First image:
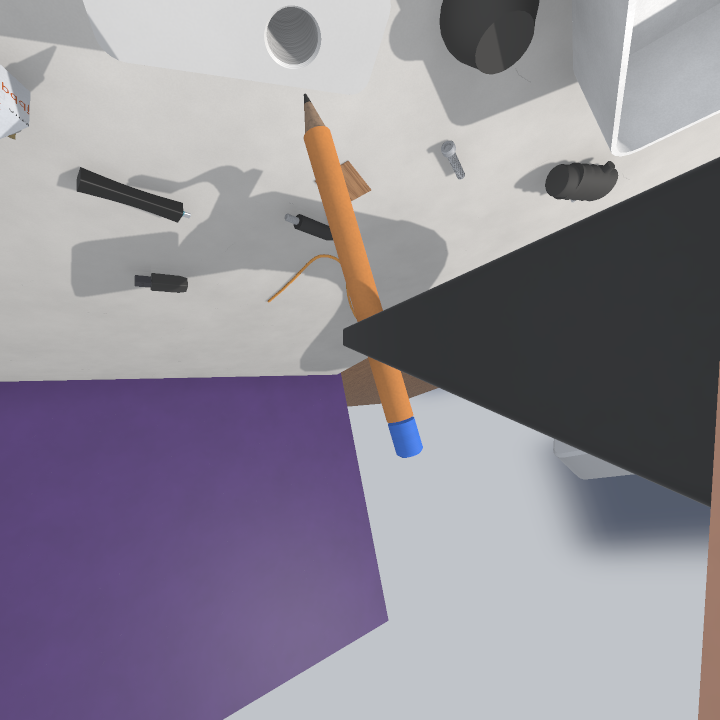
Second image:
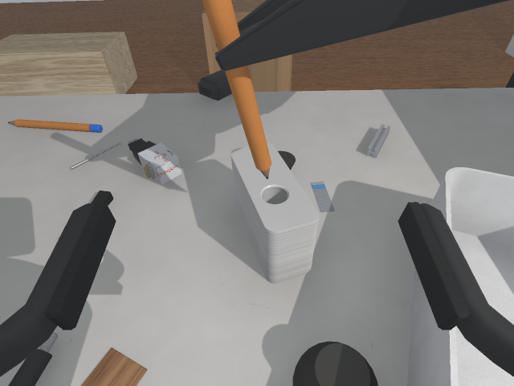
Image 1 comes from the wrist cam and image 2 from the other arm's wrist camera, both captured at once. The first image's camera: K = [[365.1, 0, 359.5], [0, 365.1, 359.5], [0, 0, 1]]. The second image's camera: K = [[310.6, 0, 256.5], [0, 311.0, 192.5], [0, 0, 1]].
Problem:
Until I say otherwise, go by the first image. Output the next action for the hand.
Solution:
Tilt the held pen's tail end 5 degrees left and 16 degrees towards the camera, pivoting on its leading end. Shift the held pen 6.0 mm towards the camera. Then guide it straight in.
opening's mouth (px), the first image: [293, 39]
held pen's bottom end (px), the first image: [305, 94]
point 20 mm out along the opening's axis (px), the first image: [302, 85]
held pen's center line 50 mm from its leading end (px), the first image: [347, 239]
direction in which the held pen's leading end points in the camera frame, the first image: [-0.28, -0.96, -0.02]
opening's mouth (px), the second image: [274, 194]
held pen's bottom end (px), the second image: [267, 178]
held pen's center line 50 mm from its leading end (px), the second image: [249, 116]
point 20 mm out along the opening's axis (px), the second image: [275, 169]
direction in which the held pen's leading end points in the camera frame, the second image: [0.19, 0.54, 0.82]
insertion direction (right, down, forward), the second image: [0.03, 0.74, 0.68]
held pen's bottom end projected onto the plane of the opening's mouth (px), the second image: [267, 198]
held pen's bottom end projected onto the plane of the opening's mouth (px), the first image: [297, 58]
